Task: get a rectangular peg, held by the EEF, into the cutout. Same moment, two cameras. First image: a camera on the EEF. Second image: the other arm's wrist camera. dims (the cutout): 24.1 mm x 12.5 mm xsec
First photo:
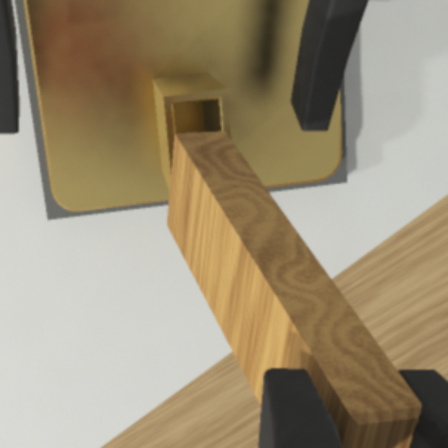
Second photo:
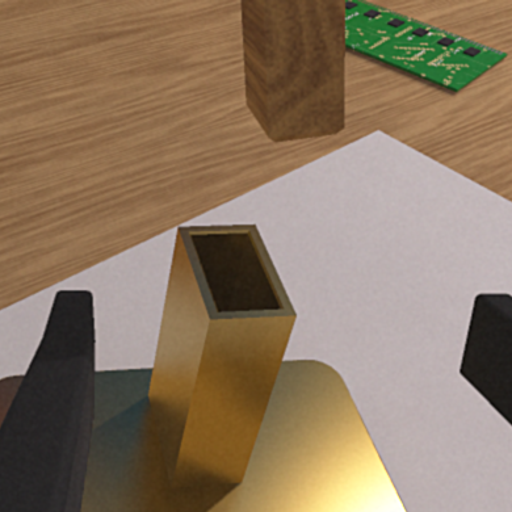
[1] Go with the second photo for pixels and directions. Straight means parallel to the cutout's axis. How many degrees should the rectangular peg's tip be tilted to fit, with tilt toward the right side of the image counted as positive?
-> -16°
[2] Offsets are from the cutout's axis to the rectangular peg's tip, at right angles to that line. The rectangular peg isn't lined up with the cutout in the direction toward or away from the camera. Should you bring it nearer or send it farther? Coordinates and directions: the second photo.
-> Nearer
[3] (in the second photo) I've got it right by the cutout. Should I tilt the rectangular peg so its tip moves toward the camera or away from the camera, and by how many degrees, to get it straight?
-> Tip away from the camera, 12°
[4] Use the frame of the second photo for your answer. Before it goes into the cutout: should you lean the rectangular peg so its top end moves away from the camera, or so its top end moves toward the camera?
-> toward
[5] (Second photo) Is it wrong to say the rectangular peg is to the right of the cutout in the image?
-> No
